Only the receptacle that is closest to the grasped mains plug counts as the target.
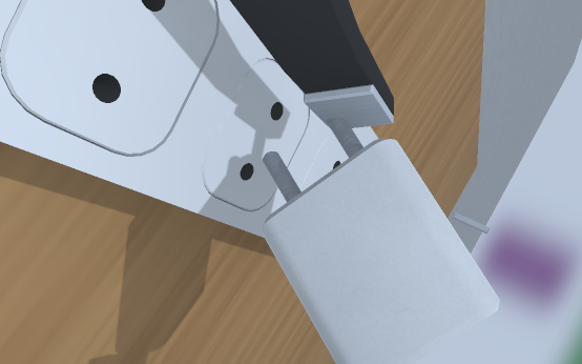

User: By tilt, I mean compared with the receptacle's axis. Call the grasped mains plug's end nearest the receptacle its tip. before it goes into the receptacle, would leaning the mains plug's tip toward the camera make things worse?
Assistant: no
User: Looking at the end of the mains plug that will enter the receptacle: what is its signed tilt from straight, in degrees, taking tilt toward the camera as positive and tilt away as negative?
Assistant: -3°
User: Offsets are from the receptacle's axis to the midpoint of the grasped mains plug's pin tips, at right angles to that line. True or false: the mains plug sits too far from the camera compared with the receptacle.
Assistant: False
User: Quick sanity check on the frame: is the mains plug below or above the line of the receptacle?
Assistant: Above
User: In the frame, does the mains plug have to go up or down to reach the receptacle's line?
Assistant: It has to go down in the frame.
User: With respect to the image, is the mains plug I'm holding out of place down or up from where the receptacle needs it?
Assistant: up
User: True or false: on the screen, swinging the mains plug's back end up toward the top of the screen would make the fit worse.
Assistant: False
